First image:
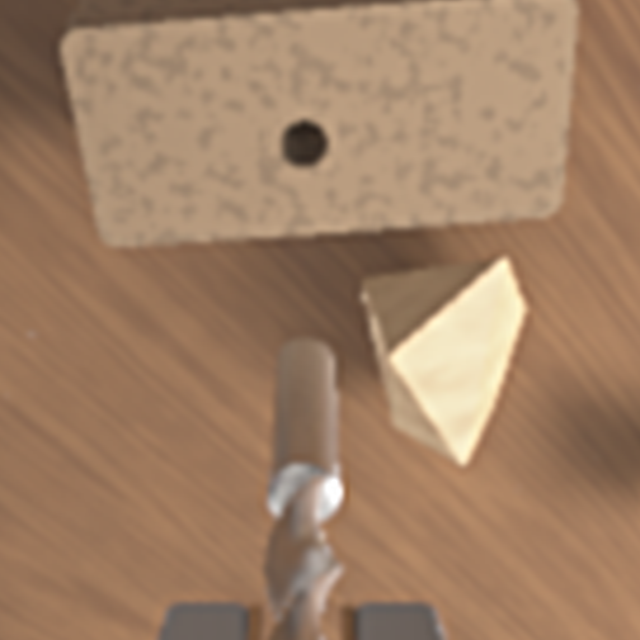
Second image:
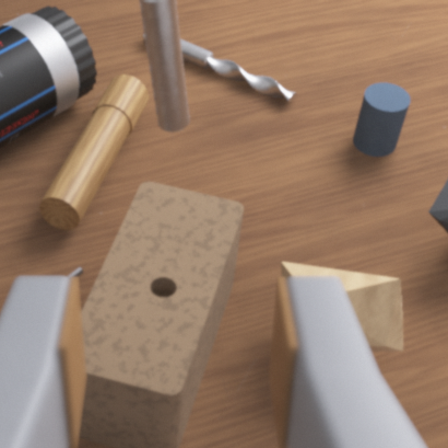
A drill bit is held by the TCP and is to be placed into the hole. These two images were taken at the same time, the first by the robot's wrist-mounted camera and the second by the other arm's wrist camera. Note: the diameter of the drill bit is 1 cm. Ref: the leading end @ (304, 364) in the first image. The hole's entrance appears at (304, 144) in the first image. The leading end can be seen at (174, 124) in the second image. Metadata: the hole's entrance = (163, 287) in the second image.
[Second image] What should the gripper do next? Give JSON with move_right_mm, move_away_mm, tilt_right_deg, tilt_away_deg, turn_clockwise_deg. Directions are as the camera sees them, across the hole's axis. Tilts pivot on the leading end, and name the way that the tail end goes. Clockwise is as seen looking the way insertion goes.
{"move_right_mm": -1.2, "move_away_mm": 0.5, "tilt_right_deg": 9, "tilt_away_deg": -3, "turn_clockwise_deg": 0}
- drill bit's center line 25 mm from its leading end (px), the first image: (304, 434)
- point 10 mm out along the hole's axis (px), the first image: (304, 166)
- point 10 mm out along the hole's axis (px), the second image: (164, 269)
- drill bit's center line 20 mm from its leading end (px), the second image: (166, 68)
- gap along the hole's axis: 78.5 mm
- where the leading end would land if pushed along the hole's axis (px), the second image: (166, 288)
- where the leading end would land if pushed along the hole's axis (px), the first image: (304, 150)
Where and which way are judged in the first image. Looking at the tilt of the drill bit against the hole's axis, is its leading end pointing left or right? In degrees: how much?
0°
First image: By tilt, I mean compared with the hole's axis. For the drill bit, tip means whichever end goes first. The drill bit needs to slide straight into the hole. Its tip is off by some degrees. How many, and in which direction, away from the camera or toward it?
9 degrees, away from the camera.
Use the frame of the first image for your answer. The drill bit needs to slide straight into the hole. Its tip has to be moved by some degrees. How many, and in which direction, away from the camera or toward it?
9 degrees, toward the camera.
